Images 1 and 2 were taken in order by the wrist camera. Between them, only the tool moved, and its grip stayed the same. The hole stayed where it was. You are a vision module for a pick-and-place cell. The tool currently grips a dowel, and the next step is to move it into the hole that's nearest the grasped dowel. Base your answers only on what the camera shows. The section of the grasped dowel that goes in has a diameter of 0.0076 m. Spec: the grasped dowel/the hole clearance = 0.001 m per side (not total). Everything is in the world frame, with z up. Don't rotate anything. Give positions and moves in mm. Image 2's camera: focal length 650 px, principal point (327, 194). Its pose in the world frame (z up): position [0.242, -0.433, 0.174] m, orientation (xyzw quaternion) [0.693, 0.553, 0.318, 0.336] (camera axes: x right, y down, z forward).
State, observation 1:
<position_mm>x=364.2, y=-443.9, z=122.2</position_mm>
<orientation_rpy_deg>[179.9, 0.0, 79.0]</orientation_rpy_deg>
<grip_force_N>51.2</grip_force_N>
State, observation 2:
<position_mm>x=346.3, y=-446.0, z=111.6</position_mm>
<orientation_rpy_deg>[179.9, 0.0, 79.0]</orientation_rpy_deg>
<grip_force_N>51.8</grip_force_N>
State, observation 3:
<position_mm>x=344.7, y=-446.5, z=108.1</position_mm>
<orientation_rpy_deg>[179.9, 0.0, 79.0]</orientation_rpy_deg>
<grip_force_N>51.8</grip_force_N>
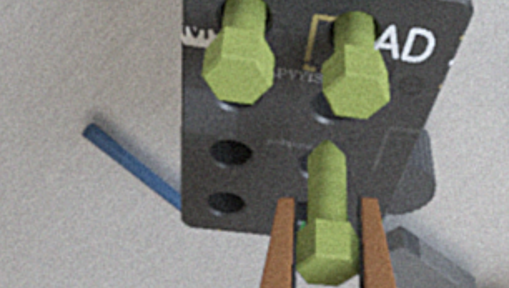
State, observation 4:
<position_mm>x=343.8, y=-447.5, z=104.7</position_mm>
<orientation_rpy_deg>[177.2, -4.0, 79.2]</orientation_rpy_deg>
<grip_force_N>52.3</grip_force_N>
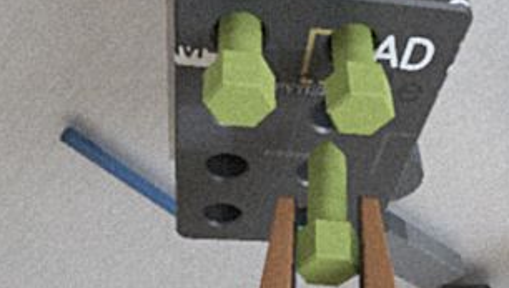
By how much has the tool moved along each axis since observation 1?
x=-20.4, y=-3.6, z=-17.5
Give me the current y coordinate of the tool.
-447.5 mm
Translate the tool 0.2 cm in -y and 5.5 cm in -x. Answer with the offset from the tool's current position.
x=-55.0, y=-2.0, z=0.0
